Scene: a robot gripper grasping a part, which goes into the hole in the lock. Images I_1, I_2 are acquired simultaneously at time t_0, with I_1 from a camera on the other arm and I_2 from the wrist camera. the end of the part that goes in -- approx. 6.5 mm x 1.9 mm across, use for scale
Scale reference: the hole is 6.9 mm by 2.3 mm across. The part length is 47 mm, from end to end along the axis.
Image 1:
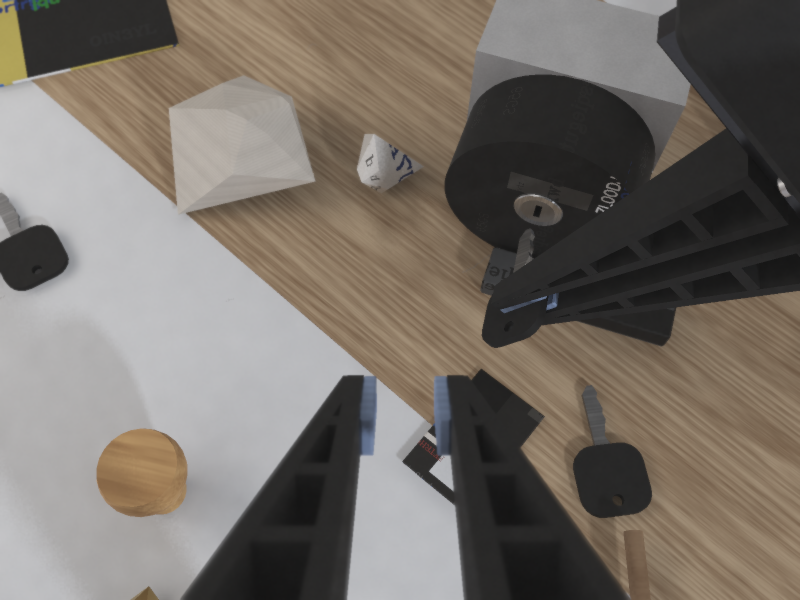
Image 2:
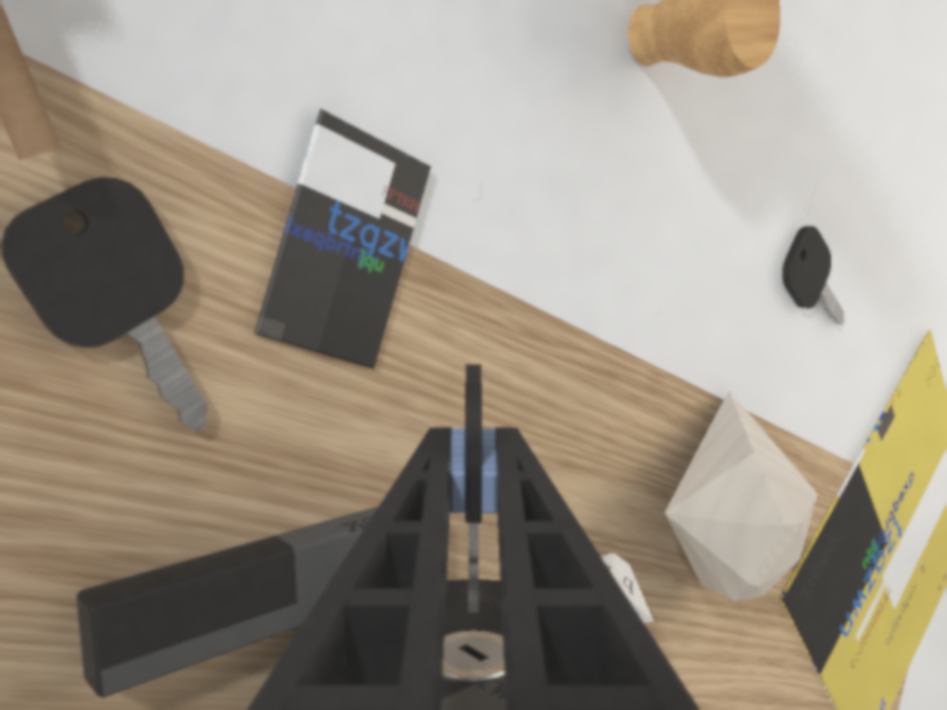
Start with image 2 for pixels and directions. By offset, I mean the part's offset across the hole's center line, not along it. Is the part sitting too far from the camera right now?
Yes
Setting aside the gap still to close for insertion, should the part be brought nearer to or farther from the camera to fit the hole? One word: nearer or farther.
nearer
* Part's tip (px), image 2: [473, 609]
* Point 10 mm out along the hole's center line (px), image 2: [473, 603]
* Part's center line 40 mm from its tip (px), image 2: [473, 414]
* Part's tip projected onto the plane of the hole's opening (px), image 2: [473, 650]
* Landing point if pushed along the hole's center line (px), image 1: [535, 211]
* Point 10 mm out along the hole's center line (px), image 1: [530, 233]
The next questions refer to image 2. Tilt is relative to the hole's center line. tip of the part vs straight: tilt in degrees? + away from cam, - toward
+9°
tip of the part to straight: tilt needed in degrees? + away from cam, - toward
-9°
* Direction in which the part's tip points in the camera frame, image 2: [0.00, 0.95, 0.32]
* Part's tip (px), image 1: [529, 230]
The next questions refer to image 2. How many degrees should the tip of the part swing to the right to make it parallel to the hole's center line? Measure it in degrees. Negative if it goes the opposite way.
0
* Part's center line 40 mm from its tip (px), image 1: [512, 322]
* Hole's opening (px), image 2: [473, 652]
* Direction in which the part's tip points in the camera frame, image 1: [0.22, -0.81, 0.55]
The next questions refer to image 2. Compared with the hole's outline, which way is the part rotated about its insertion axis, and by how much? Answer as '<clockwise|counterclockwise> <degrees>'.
clockwise 41
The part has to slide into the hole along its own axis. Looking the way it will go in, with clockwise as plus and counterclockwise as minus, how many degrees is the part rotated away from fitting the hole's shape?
+41°
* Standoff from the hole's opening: 8 mm
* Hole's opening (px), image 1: [537, 211]
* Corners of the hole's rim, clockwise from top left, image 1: [536, 204], [542, 206], [539, 217], [532, 215]
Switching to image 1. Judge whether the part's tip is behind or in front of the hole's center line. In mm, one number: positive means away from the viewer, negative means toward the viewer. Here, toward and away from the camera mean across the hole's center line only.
1
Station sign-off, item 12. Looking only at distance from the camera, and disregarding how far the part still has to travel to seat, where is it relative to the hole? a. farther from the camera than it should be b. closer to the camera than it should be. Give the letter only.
a
